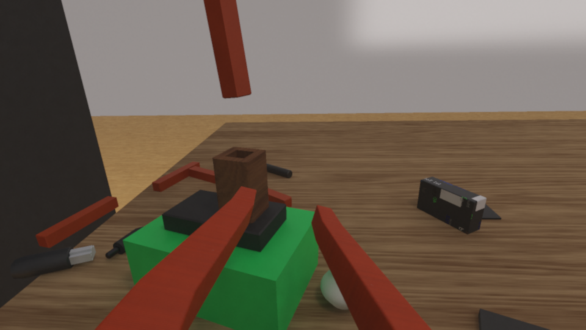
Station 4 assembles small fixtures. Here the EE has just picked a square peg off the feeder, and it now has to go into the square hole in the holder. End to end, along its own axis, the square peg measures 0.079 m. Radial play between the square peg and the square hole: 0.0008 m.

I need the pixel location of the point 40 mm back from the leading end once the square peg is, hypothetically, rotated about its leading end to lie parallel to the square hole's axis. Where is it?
(230, 17)
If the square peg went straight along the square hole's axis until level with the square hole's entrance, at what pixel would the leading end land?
(242, 156)
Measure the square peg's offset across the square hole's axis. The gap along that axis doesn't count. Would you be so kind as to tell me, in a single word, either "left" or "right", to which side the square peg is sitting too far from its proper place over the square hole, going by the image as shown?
right
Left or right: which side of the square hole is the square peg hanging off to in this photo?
right
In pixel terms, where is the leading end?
(237, 96)
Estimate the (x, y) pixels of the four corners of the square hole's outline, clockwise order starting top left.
(224, 156), (236, 149), (254, 151), (243, 158)
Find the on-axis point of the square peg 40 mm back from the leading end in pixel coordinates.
(223, 18)
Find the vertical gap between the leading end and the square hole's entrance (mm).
35.2 mm
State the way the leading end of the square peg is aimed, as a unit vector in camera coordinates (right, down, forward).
[0.13, 0.94, 0.31]
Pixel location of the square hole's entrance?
(239, 154)
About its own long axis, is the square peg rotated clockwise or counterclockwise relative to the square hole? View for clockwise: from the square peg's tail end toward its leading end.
clockwise
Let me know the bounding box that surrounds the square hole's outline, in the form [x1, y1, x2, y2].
[224, 149, 254, 158]
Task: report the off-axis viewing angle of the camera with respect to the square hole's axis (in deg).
72°
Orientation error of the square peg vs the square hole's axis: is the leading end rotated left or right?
right
